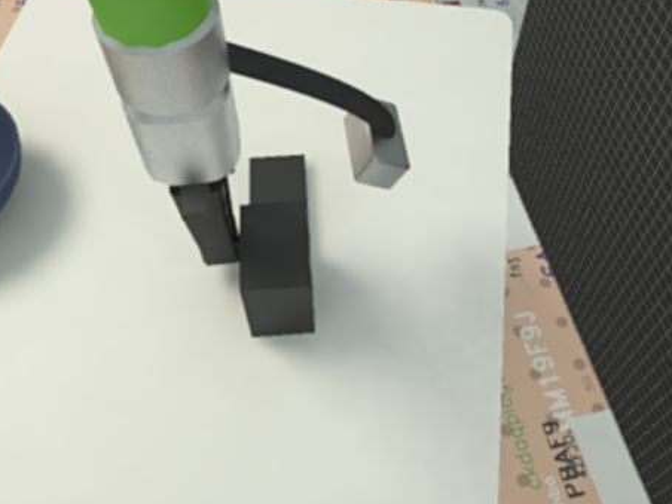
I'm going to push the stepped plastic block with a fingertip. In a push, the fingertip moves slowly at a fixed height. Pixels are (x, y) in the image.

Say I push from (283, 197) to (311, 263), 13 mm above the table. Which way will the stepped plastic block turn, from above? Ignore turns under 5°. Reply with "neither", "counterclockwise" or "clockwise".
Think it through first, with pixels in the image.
In the image, it goes mostly down.
The center of mass is at (278, 258). Projected to the push's height, it's at (280, 269).
The push's line passes right of the center of mass.
Pushing down, right of the center of mass, turns it clockwise.
Answer: clockwise
